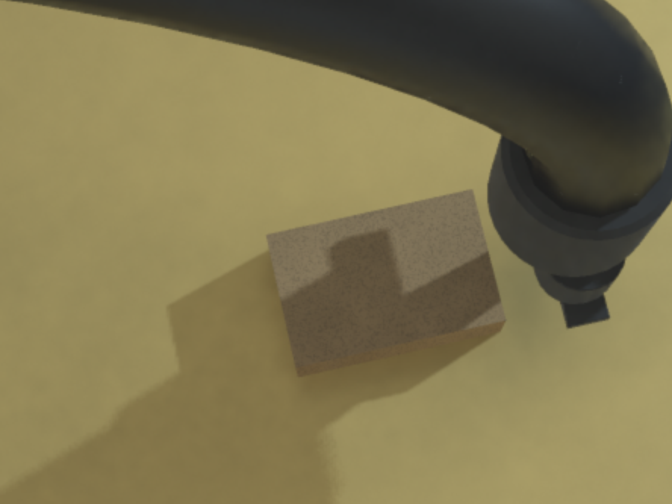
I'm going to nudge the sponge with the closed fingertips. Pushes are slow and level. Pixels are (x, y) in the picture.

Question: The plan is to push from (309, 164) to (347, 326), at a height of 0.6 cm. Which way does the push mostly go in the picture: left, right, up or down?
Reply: down

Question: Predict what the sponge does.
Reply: It slides, and turns counterclockwise by about 40° (seen from above).
